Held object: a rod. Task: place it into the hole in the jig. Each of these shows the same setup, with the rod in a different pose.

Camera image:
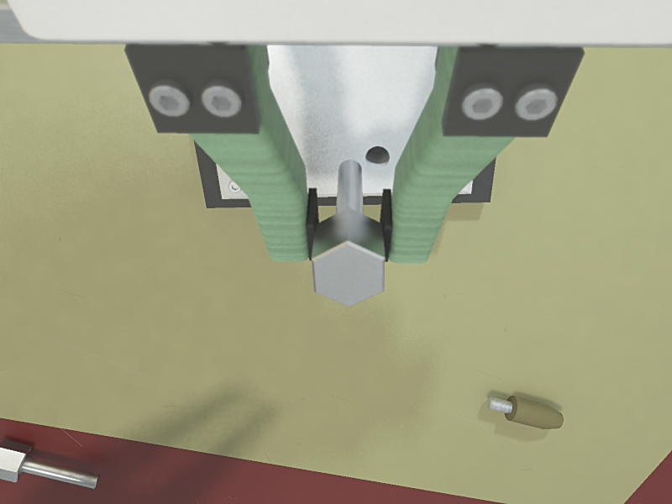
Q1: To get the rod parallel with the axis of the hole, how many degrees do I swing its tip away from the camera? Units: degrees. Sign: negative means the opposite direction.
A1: +2
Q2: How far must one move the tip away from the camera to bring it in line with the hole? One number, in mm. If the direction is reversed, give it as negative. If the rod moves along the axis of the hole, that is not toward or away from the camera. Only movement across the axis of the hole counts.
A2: 0.0
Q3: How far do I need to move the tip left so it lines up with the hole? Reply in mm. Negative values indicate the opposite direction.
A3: -8.2
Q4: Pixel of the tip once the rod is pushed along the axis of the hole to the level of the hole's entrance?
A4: (350, 159)

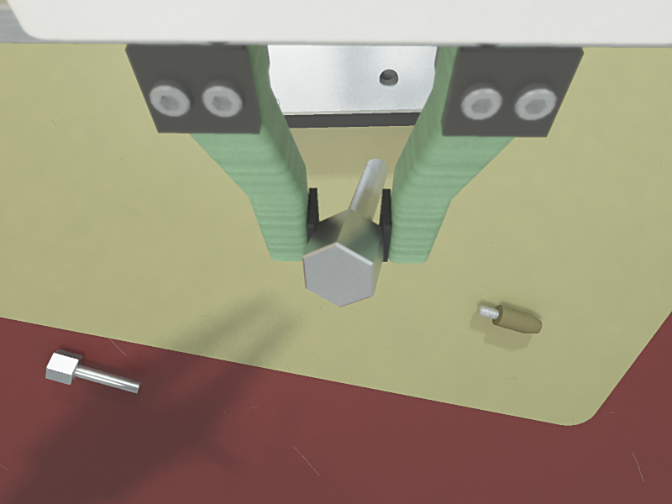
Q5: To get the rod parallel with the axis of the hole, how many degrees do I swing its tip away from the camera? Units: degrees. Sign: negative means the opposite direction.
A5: +2
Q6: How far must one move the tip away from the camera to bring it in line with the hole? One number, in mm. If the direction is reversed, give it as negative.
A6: -7.9
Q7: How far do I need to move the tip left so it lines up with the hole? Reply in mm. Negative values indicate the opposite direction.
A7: -8.1
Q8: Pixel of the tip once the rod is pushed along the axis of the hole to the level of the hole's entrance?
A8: (370, 103)

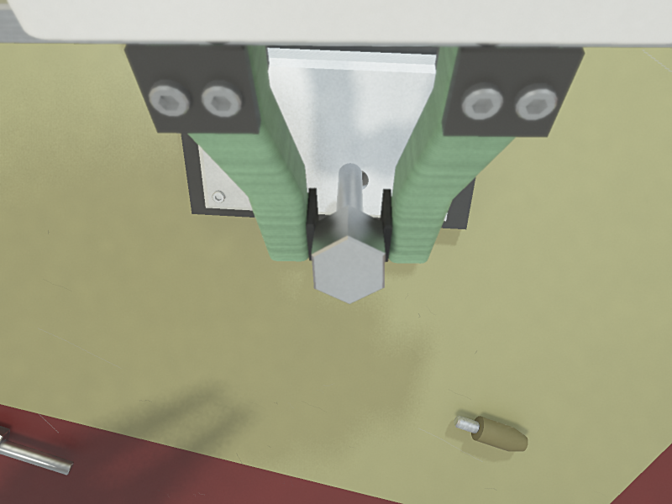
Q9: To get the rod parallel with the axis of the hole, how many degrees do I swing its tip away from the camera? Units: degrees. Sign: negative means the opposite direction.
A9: 0
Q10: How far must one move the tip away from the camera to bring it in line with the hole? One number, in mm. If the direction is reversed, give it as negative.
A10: +6.1
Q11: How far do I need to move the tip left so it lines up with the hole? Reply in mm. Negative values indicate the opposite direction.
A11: -2.2
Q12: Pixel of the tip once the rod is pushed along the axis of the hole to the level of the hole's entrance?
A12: (351, 161)

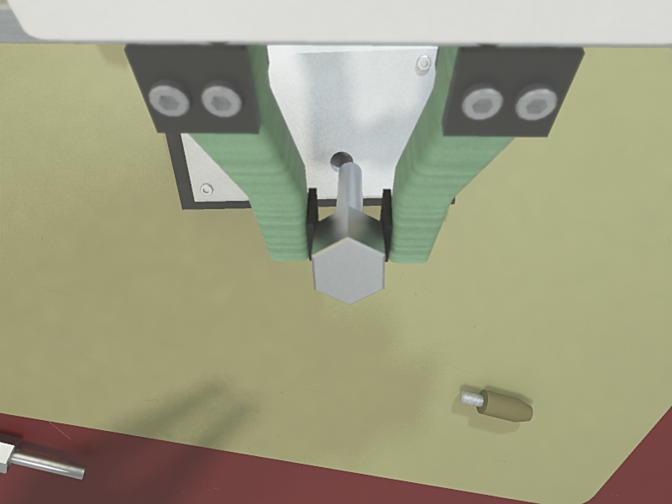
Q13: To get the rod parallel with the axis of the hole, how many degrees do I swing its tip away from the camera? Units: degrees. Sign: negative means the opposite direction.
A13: 0
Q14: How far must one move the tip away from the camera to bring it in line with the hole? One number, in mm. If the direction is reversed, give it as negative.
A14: +2.7
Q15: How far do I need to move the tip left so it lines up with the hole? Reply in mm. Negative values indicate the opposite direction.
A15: +2.6
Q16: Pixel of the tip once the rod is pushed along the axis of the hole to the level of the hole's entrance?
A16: (350, 154)

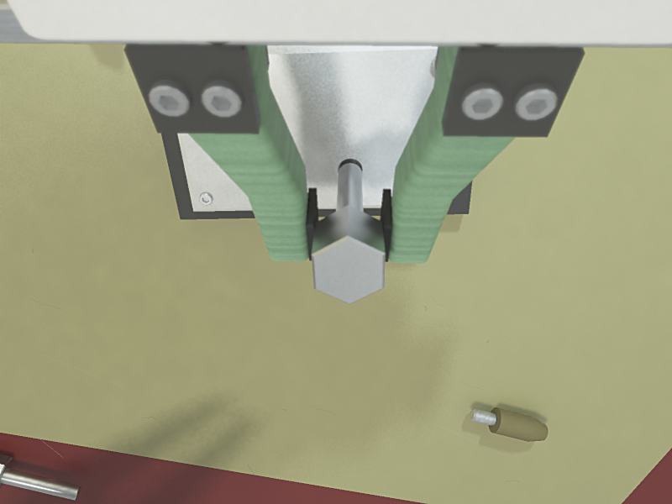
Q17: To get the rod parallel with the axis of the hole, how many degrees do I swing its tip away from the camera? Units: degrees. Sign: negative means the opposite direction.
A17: 0
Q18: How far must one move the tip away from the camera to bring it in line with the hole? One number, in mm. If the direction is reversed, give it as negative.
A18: 0.0
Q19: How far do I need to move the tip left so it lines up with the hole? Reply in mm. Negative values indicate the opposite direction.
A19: 0.0
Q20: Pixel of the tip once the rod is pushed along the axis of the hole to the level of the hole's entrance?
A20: (350, 170)

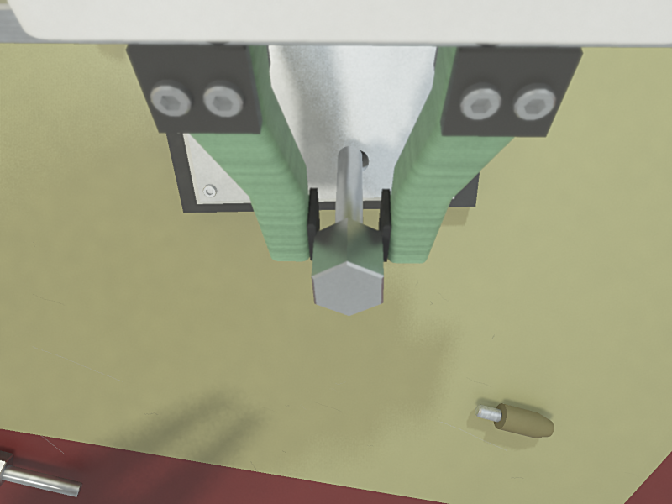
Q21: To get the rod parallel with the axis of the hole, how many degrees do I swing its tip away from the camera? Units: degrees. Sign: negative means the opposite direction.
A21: +12
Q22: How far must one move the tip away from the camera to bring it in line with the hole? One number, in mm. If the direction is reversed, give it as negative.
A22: +3.2
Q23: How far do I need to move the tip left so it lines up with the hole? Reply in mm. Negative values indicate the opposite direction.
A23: -1.9
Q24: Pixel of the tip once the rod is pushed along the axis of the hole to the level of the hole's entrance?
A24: (350, 151)

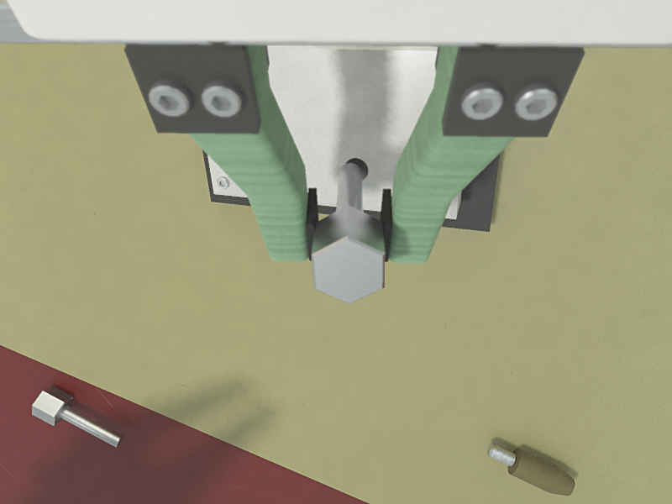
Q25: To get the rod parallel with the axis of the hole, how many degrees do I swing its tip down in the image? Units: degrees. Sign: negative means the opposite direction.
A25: +1
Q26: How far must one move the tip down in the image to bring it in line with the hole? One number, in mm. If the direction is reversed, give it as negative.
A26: -0.7
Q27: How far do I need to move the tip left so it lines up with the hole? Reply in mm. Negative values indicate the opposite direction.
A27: -1.3
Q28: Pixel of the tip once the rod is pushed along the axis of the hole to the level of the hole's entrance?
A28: (351, 171)
